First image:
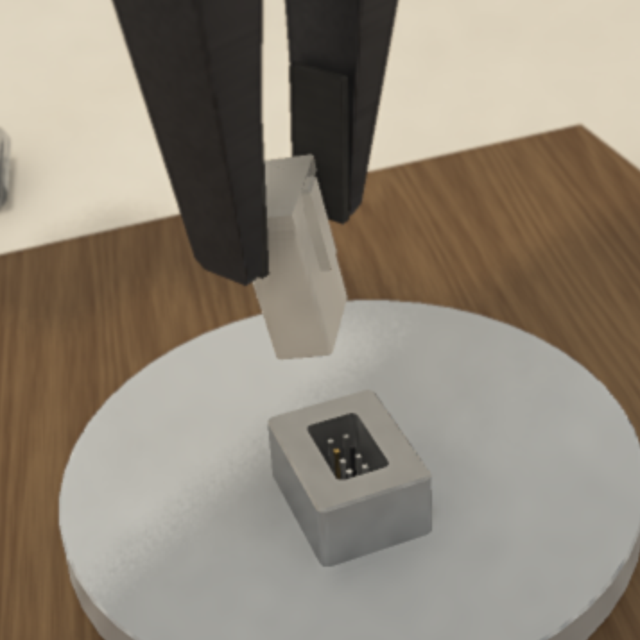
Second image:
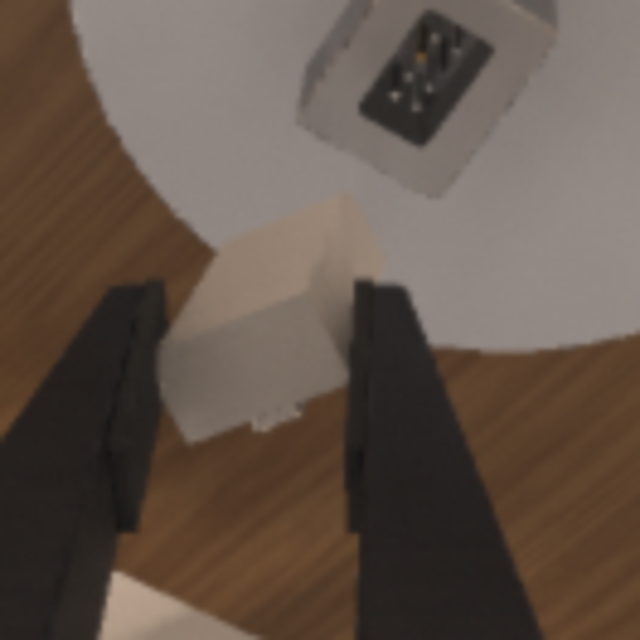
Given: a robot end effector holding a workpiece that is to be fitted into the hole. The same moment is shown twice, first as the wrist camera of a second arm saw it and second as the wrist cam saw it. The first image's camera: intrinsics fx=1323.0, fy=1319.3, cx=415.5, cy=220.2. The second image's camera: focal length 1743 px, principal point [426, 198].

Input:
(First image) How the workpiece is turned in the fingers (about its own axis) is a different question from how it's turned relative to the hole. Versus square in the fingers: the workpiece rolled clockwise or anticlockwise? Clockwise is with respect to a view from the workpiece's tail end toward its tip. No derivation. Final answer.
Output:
anticlockwise

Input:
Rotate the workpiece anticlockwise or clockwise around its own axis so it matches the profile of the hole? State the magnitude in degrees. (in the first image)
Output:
31 degrees anticlockwise

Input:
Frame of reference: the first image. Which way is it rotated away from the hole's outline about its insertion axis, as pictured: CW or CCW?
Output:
CW

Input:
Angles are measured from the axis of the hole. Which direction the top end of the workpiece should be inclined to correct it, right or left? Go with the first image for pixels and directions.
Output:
It should be inclined to the right.

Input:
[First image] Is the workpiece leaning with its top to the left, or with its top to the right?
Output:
Top to the left

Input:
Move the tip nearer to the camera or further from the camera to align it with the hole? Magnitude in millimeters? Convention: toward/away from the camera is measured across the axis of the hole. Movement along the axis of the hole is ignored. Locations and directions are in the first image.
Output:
9 mm further

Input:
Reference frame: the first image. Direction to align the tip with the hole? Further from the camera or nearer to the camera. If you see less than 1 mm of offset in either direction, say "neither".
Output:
further

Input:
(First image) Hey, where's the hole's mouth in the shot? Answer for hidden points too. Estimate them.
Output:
[347, 445]

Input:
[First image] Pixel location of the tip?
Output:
[313, 328]

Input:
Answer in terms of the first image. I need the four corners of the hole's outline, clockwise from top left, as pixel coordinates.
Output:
[304, 426], [355, 411], [391, 465], [338, 482]

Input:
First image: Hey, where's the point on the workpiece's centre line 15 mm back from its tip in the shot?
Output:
[285, 232]

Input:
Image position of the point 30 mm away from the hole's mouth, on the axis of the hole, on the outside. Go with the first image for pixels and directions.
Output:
[337, 274]

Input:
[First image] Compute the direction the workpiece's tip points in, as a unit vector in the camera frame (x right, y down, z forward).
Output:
[0.19, 0.84, 0.51]

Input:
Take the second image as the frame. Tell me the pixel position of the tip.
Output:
[304, 252]

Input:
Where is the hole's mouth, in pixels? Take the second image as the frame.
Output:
[425, 80]

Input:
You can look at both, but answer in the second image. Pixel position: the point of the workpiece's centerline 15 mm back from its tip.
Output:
[265, 330]

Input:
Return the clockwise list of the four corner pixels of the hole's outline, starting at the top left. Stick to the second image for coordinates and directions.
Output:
[426, 6], [497, 48], [423, 150], [353, 111]

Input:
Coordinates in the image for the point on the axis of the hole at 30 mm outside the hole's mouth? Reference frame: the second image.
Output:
[412, 240]

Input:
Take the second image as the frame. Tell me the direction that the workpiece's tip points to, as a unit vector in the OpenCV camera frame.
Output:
[0.14, -0.38, 0.91]

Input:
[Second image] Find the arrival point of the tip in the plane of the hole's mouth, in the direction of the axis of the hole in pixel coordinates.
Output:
[330, 104]

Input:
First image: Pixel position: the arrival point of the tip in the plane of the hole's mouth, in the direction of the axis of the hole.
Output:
[324, 489]

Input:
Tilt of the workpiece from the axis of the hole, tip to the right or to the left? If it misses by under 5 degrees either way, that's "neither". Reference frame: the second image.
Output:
right
